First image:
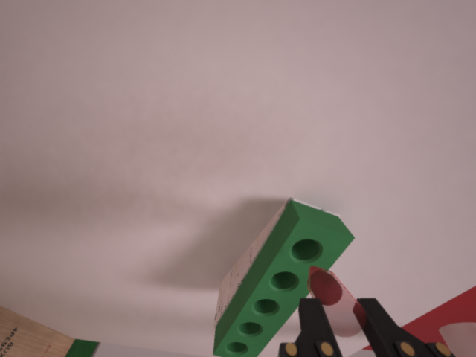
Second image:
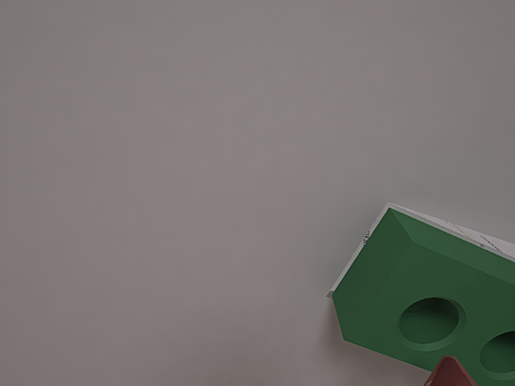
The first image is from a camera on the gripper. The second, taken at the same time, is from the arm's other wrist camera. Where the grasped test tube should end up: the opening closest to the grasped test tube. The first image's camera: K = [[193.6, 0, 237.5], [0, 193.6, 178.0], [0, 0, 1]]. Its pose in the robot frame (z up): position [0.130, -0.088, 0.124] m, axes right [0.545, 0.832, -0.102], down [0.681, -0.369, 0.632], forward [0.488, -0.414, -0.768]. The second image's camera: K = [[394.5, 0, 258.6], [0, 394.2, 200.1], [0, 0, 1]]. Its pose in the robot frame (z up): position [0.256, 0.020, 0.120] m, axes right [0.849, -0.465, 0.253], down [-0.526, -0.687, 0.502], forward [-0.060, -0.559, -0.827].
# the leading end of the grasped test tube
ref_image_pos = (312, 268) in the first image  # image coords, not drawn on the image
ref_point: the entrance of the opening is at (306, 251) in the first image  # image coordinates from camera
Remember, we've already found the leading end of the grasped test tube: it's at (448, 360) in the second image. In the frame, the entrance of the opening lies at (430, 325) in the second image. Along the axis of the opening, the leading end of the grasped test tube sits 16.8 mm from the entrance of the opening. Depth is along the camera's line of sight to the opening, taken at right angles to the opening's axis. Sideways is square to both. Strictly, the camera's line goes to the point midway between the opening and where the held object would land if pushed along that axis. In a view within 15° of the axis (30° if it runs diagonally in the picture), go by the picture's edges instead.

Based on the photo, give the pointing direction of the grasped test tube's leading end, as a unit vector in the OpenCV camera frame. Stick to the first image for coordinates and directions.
[0.02, -0.09, 1.00]
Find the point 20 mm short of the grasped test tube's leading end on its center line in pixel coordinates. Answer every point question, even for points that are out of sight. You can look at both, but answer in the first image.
(324, 286)
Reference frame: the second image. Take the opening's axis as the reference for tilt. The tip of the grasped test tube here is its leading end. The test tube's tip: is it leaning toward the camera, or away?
away
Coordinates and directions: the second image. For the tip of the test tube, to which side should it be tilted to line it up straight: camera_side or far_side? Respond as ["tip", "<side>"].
["tip", "camera_side"]
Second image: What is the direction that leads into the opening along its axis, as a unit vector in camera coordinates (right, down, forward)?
[0.00, -0.41, 0.91]
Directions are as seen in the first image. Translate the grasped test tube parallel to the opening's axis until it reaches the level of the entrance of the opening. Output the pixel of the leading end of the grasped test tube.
(305, 251)
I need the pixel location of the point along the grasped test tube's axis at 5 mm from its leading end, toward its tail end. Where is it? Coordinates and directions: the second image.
(450, 370)
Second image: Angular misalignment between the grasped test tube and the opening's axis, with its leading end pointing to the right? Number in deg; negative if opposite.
16
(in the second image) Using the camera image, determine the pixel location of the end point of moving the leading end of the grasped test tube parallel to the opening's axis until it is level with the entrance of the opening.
(429, 326)
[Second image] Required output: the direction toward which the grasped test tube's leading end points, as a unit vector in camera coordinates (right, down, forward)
[0.33, -0.39, 0.86]
